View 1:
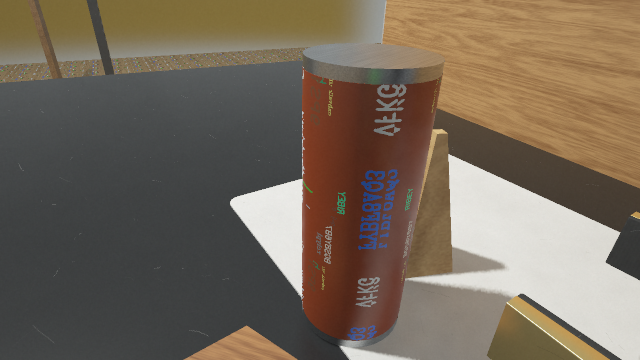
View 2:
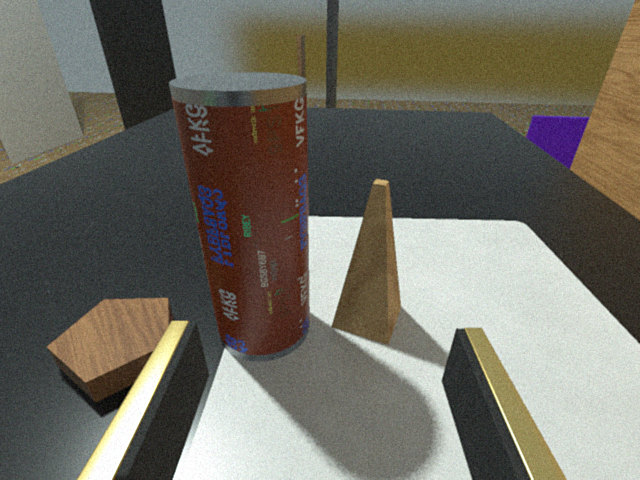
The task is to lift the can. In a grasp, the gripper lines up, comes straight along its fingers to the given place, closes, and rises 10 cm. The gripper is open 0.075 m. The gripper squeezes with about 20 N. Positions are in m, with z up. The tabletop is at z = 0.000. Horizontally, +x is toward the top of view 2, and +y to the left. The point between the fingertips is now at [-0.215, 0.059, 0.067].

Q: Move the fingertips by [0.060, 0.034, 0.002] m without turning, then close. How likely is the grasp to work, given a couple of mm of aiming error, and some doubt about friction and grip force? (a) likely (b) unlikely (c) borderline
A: b

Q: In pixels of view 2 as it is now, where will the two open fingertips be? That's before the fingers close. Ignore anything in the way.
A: [165, 242] and [332, 245]

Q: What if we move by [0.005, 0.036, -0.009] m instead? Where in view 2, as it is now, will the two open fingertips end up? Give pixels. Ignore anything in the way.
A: [105, 356] and [330, 361]

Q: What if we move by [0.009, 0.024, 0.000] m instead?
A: [140, 326] and [366, 331]

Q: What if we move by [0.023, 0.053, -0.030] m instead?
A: [101, 356] and [284, 361]

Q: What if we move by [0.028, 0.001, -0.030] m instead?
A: [231, 346] and [411, 351]

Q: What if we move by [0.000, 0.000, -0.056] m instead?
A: [227, 448] and [420, 453]

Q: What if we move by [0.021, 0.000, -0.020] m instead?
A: [227, 342] and [421, 347]

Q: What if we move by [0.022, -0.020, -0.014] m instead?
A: [277, 330] and [474, 335]

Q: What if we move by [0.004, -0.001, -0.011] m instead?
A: [214, 361] and [439, 367]
